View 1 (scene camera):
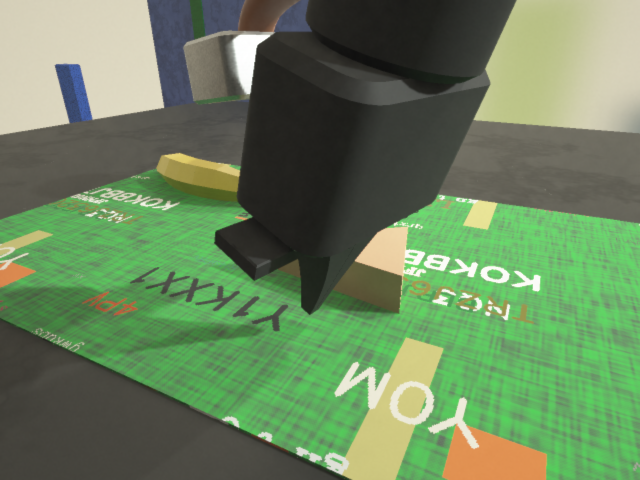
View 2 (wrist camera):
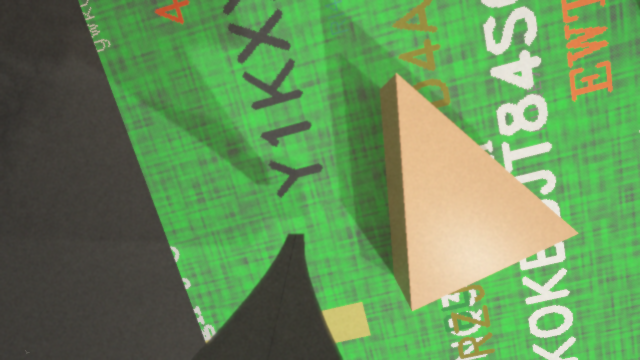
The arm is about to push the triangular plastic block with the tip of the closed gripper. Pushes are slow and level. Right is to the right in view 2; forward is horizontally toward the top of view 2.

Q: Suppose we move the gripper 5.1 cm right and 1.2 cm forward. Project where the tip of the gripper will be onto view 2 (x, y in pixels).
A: (438, 207)

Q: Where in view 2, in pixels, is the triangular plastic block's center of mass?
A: (446, 203)

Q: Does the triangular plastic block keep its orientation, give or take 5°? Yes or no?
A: Yes
